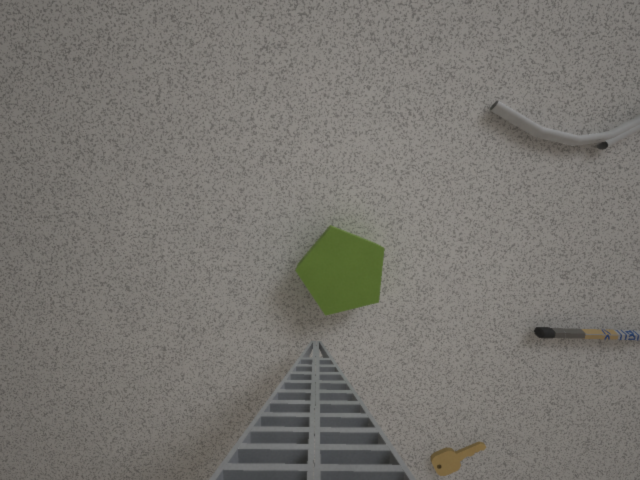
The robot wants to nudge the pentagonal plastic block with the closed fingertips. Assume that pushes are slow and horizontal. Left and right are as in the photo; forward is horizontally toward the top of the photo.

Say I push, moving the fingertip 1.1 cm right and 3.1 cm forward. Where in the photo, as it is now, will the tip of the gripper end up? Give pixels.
[331, 300]

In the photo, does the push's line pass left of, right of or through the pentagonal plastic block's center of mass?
Through it

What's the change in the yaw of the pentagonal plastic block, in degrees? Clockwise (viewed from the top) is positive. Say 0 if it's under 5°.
0

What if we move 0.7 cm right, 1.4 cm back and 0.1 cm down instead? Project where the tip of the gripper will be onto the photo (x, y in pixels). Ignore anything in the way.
[326, 362]

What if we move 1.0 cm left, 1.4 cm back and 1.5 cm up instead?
[299, 378]

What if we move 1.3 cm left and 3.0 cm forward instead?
[297, 303]
